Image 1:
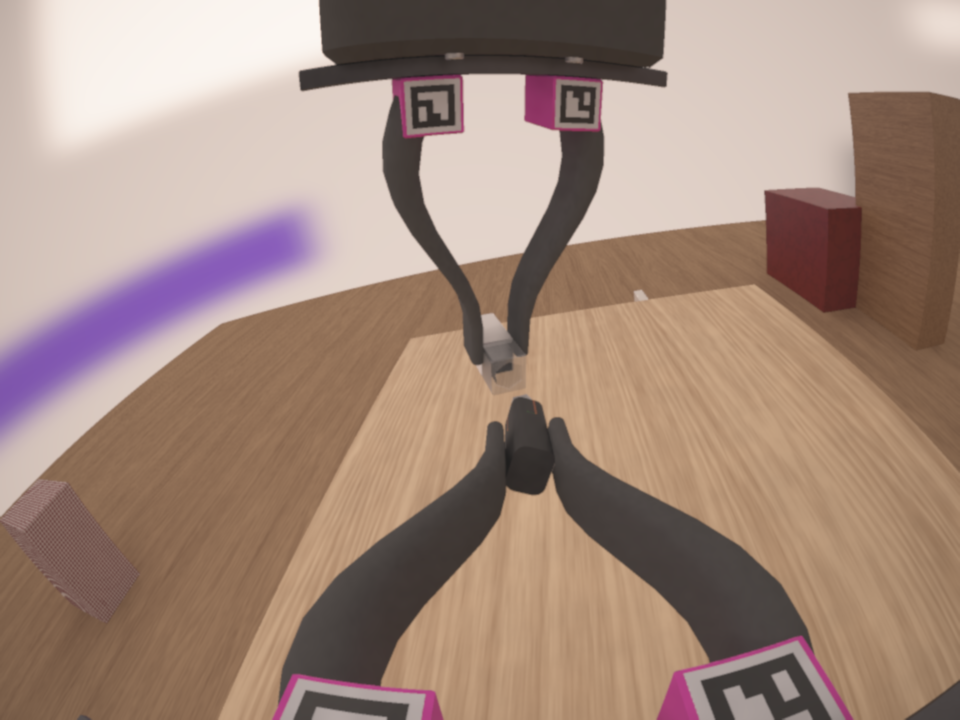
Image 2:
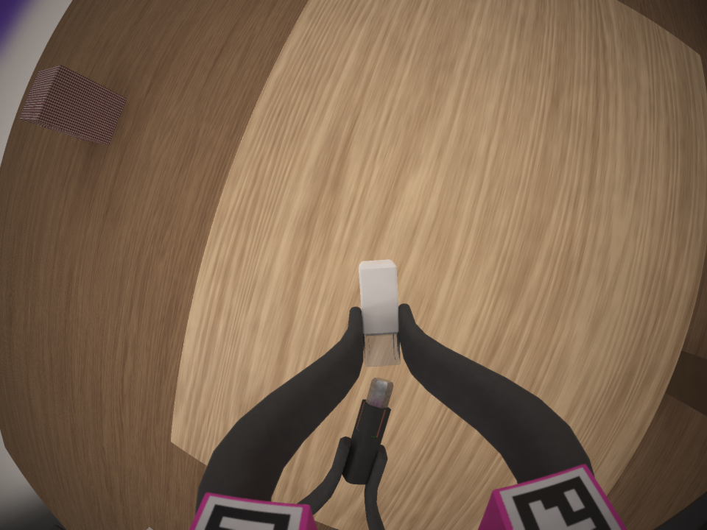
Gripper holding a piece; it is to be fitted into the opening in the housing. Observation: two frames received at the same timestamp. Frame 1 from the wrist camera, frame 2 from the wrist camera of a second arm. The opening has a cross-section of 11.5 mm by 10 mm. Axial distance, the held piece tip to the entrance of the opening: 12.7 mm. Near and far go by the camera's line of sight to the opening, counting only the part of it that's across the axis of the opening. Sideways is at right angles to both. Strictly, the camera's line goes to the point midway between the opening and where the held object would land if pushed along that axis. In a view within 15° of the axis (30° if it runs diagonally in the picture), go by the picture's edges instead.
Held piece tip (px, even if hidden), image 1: (522, 405)
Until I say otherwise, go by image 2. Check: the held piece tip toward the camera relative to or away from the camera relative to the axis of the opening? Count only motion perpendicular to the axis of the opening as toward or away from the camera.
Away
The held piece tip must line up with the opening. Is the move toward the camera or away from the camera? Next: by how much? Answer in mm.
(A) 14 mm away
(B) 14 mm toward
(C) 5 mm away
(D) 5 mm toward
D
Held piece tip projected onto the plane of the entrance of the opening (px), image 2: (382, 353)
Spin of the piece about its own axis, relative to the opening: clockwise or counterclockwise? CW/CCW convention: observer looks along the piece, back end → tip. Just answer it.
Clockwise
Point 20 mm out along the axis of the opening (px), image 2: (383, 399)
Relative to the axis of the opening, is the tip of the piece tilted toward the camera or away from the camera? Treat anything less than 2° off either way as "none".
Away
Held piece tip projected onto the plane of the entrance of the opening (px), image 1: (510, 386)
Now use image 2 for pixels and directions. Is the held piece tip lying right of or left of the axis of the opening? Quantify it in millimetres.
0 mm
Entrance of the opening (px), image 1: (509, 375)
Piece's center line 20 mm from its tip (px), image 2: (371, 421)
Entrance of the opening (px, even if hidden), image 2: (382, 358)
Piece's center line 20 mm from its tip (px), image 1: (525, 426)
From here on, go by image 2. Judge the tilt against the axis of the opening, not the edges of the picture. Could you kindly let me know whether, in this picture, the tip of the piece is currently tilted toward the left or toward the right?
The tip is tilted toward the right.
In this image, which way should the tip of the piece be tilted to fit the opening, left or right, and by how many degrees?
Left, 18 degrees
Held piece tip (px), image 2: (383, 379)
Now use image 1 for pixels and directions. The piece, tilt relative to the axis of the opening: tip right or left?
Right
